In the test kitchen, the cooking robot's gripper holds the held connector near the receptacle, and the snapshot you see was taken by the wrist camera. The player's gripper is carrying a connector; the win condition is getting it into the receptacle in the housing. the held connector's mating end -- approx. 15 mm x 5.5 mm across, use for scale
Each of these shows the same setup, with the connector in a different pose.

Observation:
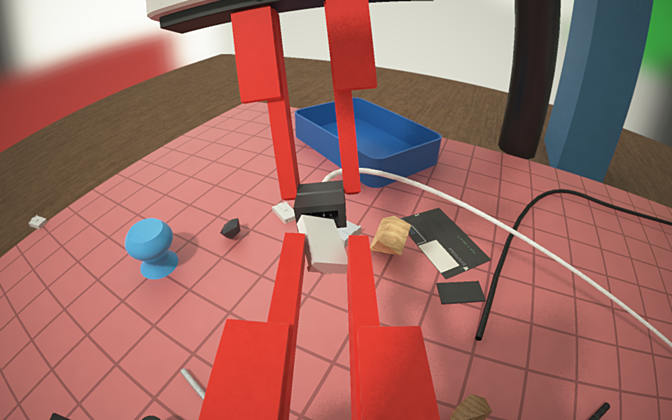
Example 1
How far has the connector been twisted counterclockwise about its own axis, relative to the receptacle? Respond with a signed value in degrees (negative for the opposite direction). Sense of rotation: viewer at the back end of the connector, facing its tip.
-31

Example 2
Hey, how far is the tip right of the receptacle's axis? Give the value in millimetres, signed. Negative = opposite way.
-2.1

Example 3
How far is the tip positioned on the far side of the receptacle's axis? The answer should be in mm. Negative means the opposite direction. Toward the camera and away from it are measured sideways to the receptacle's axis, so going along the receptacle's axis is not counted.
0.0

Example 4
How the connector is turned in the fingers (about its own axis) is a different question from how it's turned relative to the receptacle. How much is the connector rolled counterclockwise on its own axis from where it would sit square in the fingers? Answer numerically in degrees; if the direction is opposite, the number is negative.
-25

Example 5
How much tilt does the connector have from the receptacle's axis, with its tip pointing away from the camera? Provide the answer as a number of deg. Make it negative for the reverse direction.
-13
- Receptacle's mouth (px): (320, 217)
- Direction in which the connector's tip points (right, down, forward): [-0.27, -0.67, 0.69]
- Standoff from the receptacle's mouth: 2.9 mm

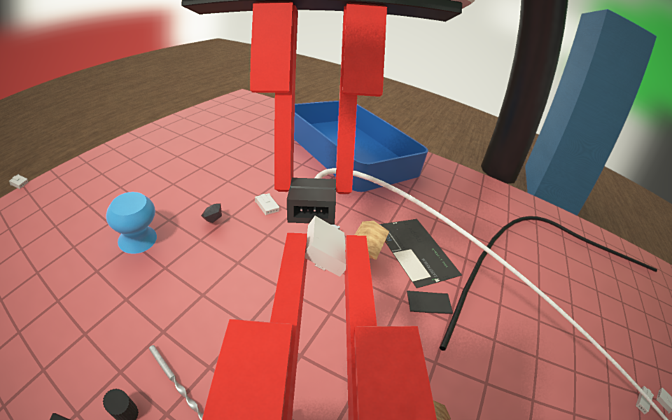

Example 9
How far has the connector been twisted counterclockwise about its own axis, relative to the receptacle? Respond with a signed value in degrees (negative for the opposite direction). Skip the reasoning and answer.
-32

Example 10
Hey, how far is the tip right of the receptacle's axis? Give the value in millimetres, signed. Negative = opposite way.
7.2

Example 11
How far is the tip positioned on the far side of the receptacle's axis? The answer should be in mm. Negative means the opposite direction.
2.9

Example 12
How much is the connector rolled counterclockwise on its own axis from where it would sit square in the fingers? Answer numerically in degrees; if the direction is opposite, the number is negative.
-32

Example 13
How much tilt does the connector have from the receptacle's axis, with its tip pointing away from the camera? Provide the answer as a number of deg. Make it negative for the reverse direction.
5
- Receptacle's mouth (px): (311, 212)
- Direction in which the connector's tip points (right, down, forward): [-0.01, -0.41, 0.91]
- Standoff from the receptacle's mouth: 7.7 mm

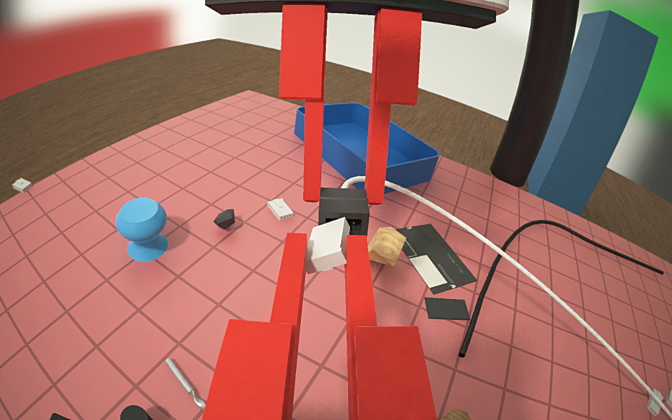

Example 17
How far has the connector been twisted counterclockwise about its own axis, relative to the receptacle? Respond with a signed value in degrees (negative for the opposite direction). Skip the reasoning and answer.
27

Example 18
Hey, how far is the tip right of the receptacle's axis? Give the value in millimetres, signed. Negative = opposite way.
-5.1

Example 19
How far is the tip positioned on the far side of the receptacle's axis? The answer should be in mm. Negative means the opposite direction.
0.7

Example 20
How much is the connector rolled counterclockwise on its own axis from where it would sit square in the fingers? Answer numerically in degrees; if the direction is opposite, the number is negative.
27

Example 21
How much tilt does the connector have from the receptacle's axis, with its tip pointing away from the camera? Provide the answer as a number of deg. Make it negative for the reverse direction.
2
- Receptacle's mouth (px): (343, 224)
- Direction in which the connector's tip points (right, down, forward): [0.11, -0.47, 0.88]
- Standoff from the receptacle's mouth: 0.9 mm

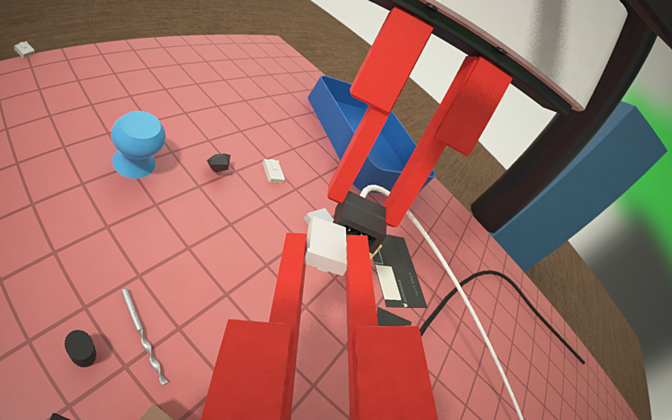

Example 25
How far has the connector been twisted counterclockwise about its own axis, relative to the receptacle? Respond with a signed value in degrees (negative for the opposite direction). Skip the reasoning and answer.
2

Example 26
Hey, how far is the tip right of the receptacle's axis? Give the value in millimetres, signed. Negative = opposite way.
-14.0

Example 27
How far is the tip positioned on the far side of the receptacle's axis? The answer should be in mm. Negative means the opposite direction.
-4.3

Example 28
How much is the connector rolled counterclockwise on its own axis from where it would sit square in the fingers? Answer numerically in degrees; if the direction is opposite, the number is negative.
-21

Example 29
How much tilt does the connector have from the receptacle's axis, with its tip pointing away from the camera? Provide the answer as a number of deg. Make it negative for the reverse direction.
5
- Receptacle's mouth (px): (358, 236)
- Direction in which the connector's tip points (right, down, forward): [0.01, -0.50, 0.87]
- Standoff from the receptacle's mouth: 1.3 mm

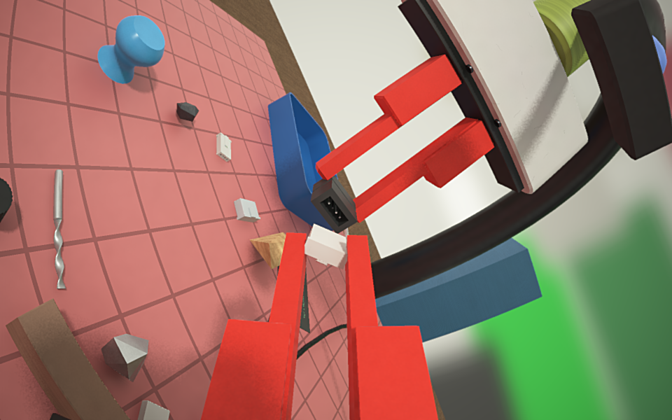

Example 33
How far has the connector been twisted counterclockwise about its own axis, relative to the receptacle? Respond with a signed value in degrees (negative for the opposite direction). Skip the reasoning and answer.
32

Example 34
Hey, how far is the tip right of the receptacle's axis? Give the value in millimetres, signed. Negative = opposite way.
-2.8

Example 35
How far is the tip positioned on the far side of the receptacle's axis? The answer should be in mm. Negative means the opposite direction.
3.4

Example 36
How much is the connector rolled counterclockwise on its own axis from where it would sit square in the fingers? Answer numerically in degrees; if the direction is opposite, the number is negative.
-21

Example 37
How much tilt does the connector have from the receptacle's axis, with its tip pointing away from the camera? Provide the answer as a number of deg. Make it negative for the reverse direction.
14
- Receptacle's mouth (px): (334, 211)
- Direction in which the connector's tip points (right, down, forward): [0.01, -0.16, 0.99]
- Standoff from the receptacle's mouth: 17.4 mm
